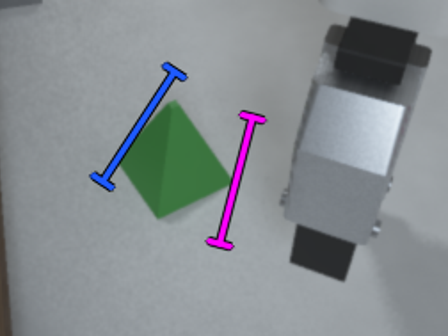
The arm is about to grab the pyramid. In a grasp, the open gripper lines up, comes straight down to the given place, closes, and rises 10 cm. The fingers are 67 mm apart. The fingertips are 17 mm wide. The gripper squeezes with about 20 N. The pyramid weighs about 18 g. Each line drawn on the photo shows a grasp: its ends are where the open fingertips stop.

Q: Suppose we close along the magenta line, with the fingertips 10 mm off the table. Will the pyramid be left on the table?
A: Yes.
